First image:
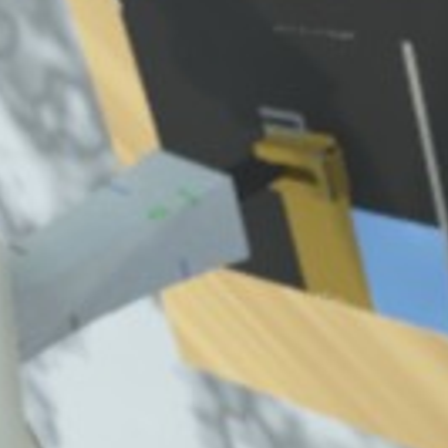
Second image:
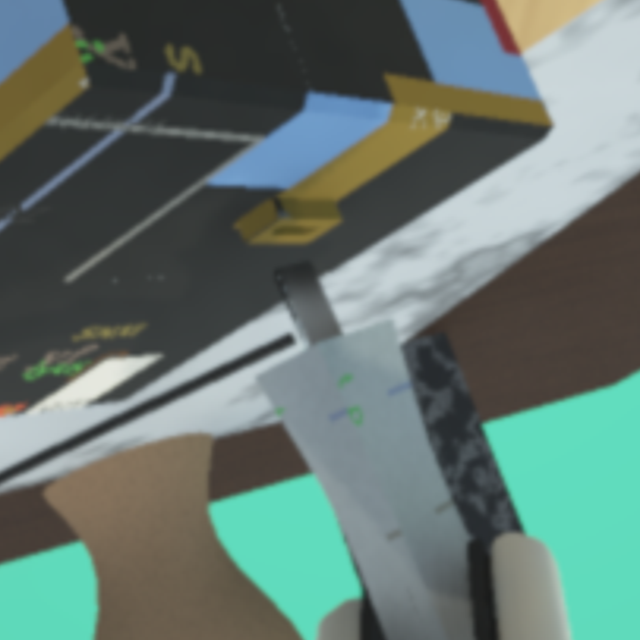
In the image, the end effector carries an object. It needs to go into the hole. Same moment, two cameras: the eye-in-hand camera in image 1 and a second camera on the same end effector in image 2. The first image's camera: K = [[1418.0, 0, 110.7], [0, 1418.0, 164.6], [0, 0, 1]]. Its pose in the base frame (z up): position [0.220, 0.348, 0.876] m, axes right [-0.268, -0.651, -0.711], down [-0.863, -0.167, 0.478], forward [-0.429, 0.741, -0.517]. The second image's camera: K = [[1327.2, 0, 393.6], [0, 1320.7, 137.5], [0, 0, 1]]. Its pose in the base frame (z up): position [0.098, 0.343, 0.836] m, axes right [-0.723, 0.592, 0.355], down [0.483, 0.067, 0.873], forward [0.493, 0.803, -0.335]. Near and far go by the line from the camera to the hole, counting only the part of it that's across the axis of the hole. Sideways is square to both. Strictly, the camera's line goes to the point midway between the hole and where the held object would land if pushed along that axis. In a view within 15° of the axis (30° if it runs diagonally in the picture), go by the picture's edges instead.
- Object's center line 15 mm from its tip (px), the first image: [125, 242]
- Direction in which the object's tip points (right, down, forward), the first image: [0.81, -0.42, 0.42]
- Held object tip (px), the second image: [289, 266]
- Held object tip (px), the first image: [268, 164]
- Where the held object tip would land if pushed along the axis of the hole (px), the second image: [280, 241]
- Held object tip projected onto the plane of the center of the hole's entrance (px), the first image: [285, 151]
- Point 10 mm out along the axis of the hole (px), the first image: [216, 231]
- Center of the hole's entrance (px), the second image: [294, 231]
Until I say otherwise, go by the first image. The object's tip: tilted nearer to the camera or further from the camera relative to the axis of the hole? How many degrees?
Nearer, 6 degrees
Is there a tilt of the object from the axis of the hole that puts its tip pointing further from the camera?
No
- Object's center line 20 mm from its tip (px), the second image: [387, 490]
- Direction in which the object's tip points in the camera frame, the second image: [-0.41, -0.89, 0.19]
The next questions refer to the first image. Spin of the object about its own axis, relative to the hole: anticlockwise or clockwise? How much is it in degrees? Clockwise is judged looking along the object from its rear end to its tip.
0 degrees
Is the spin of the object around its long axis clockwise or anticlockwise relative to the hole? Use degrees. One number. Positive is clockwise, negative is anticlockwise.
0
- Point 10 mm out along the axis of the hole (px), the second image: [335, 341]
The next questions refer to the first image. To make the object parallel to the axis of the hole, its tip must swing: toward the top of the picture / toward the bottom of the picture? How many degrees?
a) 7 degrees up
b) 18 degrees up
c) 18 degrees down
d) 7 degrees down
a
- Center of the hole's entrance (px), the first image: [294, 173]
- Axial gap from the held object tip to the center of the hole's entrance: 2.3 mm
